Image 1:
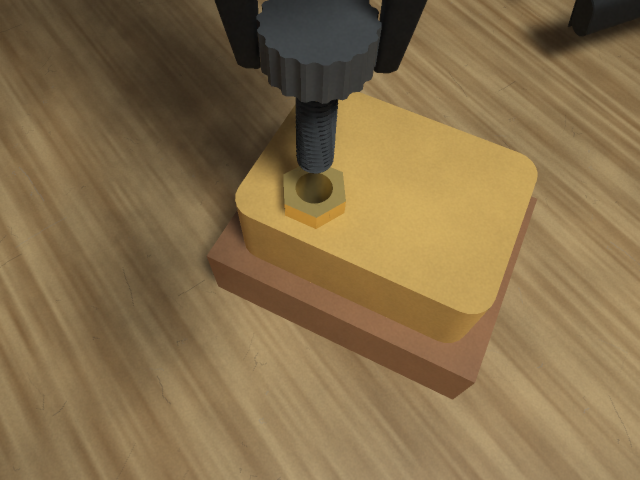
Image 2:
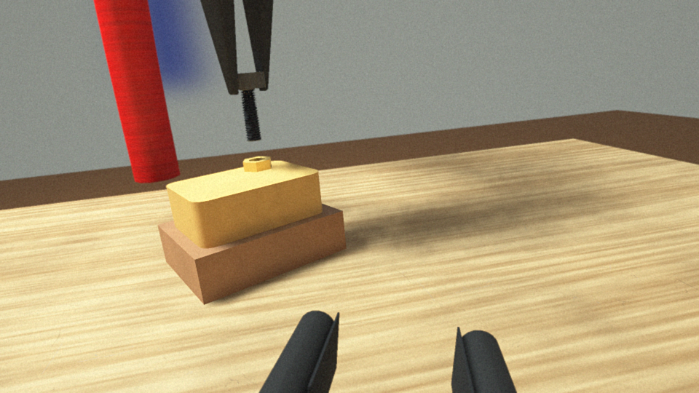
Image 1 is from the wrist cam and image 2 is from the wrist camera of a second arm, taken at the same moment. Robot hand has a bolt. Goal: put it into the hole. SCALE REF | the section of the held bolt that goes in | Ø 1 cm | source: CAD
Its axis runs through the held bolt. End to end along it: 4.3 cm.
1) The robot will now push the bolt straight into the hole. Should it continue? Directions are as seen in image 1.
Yes. It's lined up and straight, so push it straight in.
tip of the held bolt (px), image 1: [315, 159]
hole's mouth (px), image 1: [314, 187]
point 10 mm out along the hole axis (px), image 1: [314, 166]
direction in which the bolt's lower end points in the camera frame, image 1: [-0.03, 0.48, 0.88]
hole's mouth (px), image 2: [256, 159]
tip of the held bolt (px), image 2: [254, 140]
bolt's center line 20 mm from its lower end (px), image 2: [250, 109]
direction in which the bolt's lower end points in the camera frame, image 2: [0.07, 0.95, 0.30]
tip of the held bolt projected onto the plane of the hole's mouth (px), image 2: [257, 159]
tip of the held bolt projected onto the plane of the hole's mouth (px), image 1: [314, 187]
